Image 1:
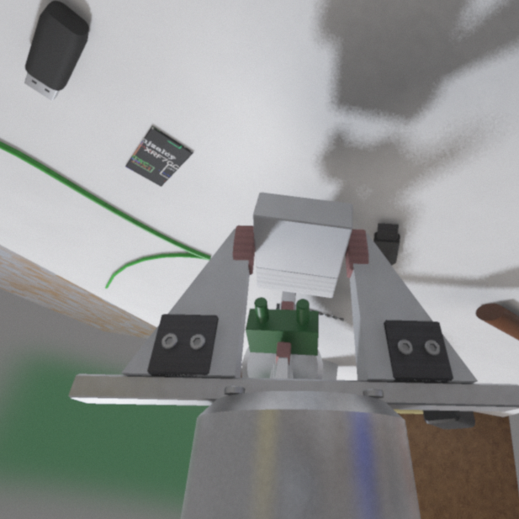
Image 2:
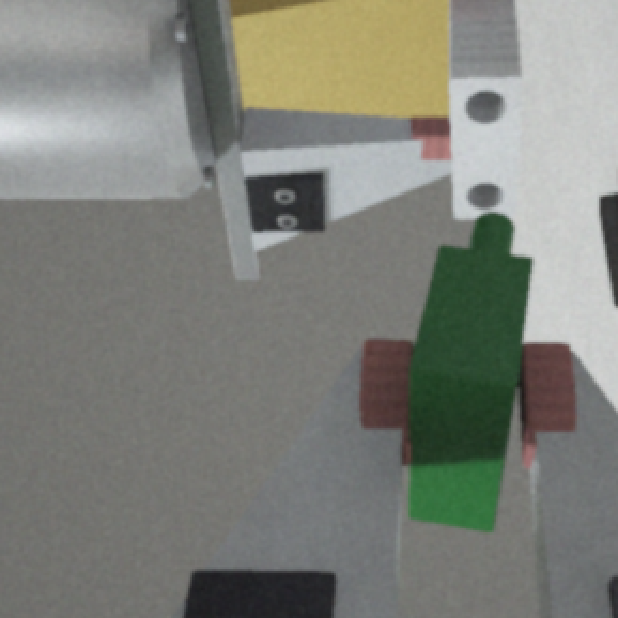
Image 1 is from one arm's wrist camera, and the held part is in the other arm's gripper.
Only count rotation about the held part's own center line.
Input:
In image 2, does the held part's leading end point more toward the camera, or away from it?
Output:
away
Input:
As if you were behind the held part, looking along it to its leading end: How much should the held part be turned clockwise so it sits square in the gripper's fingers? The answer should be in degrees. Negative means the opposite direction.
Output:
0
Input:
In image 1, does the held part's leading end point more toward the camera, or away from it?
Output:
toward
